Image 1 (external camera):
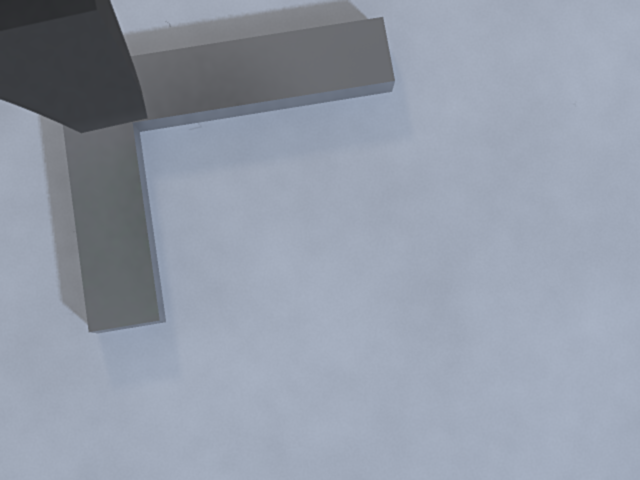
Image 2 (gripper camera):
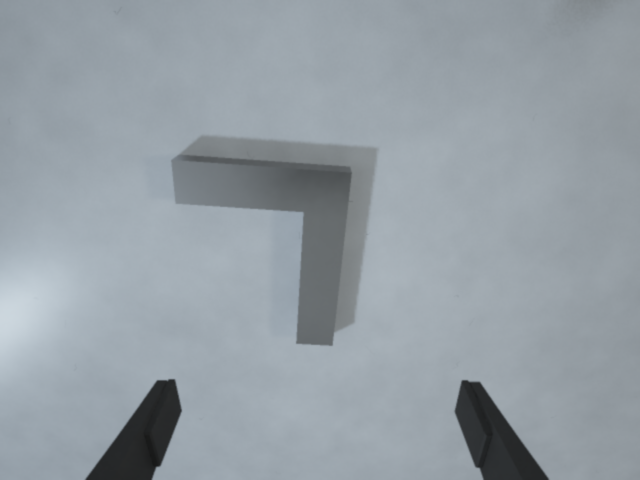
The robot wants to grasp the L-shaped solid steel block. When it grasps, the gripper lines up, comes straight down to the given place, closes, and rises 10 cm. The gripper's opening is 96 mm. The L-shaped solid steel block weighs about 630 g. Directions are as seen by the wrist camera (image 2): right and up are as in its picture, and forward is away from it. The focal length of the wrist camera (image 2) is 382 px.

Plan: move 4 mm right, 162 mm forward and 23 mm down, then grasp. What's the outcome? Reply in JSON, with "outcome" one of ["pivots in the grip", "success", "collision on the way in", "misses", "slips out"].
{"outcome": "pivots in the grip"}

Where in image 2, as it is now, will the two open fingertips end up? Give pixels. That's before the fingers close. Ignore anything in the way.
[262, 339] and [386, 339]
